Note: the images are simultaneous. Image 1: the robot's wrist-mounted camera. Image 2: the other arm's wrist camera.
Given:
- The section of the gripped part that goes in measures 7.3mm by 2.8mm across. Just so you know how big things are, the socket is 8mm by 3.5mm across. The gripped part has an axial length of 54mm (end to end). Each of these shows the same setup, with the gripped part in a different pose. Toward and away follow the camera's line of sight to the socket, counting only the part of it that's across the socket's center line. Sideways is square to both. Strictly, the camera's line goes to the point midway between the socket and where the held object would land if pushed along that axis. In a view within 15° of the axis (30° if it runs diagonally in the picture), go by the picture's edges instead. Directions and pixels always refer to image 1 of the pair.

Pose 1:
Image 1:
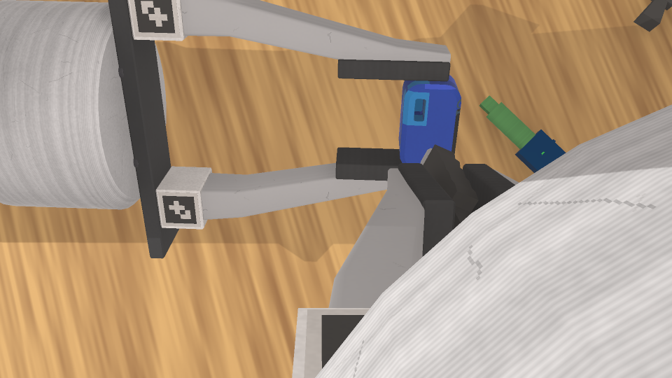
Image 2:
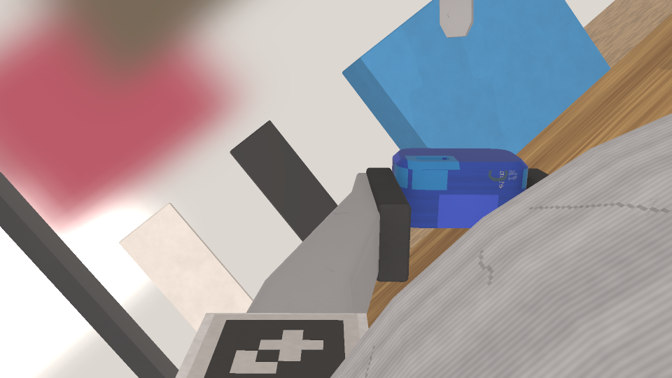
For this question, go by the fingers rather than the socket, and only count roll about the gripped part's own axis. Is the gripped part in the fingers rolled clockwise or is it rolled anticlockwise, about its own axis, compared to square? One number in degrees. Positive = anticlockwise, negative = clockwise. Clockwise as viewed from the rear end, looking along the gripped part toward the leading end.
-24

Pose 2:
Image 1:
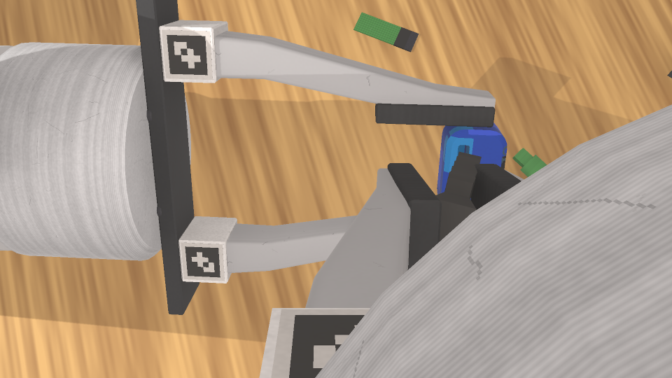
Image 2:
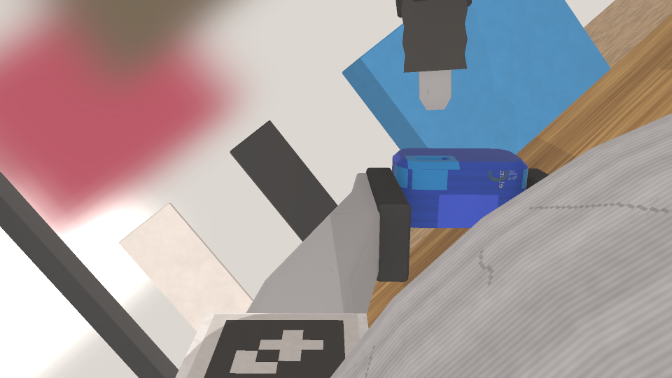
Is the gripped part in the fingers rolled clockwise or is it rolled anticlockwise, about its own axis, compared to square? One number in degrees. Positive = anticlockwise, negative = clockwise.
-9
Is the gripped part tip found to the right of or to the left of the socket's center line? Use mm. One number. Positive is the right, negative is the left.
0
